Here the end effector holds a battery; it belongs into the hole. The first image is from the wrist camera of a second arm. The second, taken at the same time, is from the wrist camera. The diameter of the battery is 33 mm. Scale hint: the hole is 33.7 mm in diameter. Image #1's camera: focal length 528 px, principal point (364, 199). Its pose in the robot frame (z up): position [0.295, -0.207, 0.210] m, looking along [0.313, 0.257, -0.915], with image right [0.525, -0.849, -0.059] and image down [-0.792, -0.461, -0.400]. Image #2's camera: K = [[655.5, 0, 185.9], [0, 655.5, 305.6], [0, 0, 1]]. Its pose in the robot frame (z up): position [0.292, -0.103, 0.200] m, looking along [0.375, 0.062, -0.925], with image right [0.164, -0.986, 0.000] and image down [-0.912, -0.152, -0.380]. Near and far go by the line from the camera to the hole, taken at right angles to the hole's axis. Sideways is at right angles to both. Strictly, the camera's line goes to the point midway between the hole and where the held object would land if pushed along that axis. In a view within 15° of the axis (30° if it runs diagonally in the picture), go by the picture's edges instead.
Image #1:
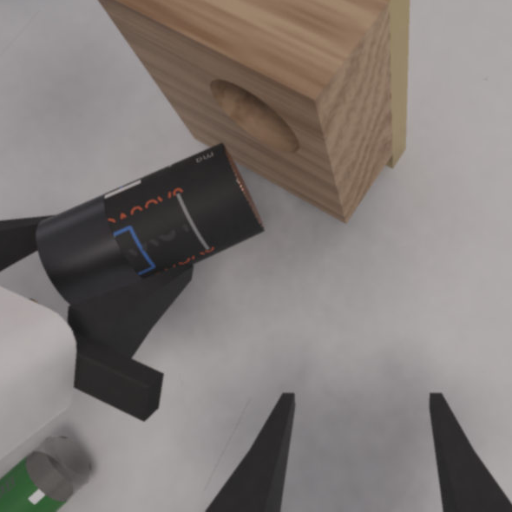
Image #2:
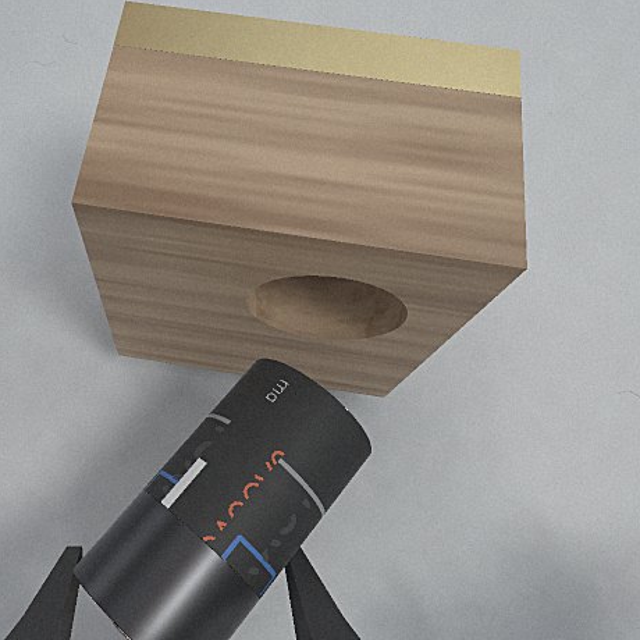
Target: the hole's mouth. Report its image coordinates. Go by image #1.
(254, 118)

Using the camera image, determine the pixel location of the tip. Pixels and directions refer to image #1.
(244, 186)

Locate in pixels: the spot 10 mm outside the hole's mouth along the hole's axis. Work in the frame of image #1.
(235, 142)

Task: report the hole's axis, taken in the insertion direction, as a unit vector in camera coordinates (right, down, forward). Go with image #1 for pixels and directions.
[0.52, -0.79, 0.31]

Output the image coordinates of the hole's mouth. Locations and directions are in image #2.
(324, 310)

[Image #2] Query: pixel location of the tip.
(311, 407)

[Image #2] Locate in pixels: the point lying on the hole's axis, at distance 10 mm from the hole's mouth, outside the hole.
(320, 354)

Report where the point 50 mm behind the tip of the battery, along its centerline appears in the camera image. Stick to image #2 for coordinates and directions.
(165, 584)

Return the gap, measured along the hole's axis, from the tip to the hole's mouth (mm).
16.4 mm

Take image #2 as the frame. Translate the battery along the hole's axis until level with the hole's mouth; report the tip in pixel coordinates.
(317, 341)

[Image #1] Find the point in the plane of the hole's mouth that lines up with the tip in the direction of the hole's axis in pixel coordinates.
(272, 149)

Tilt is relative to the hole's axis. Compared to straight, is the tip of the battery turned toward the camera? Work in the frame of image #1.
Yes

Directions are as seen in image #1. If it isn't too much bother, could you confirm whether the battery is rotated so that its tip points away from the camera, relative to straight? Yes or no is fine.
No

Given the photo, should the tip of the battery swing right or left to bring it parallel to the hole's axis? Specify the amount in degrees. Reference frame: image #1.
left, 28°

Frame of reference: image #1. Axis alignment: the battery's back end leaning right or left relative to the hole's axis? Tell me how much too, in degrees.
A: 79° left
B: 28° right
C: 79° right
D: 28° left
D

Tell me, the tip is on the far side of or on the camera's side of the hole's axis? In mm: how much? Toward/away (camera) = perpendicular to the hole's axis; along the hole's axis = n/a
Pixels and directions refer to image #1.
far side, 15.4 mm

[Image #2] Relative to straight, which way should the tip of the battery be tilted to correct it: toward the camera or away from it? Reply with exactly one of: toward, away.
toward

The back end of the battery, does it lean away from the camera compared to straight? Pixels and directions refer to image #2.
No
